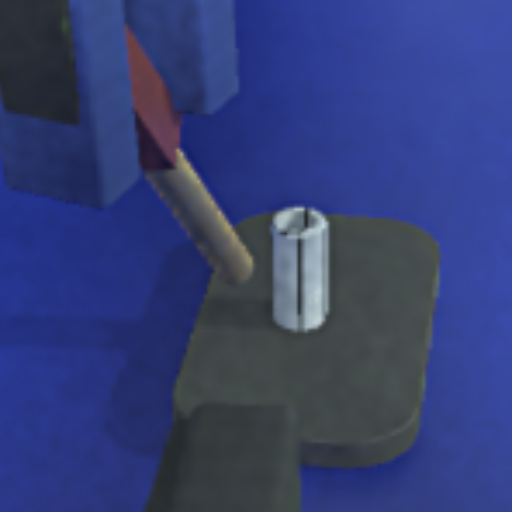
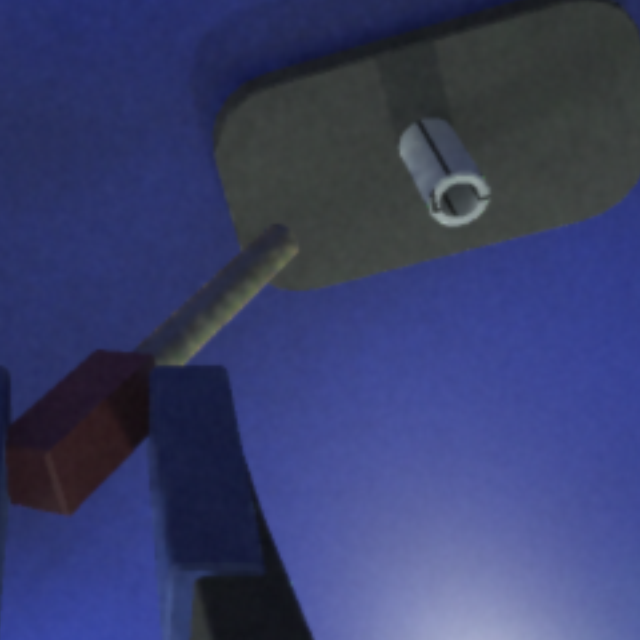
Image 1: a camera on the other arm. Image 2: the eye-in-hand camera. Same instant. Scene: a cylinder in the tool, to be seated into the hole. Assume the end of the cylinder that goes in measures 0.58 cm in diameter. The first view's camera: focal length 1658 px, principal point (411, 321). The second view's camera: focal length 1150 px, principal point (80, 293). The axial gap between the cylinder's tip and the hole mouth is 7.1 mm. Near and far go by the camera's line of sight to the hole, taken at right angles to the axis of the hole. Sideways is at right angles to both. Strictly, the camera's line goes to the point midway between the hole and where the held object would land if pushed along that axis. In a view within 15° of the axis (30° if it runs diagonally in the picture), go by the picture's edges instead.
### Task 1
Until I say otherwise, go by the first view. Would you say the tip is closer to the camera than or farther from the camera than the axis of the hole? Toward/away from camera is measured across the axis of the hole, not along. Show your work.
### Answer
The first view: tip at (236, 269), hole at (299, 220)
The second view: tip at (283, 239), hole at (459, 200)
Let g be the gap along the axis, d the offset away from the first view's camera, and s the offset to the right in the first view
s ≈ -10.2 mm
In the first view it looks -7.5 mm out along the axis: 0.85 g + 0.52 d + 0.01 s = -7.5
In the second view it looks -24.2 mm across the axis (right is positive): 0.99 d - 0.12 s = -24.2
Solving: g = 7.0 mm, d = -25.7 mm
Answer: closer
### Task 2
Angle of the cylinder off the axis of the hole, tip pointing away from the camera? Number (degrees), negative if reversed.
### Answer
+32
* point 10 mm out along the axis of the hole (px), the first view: (298, 169)
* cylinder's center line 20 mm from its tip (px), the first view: (197, 213)
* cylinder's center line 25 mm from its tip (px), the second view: (198, 319)
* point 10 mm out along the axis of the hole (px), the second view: (478, 233)
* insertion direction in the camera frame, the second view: [0.00, -0.55, 0.84]
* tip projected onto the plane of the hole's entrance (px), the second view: (276, 215)
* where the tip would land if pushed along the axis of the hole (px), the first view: (238, 308)
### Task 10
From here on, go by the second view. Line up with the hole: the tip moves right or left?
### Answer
right
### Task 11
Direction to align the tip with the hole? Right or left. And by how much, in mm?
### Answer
25.7 mm right
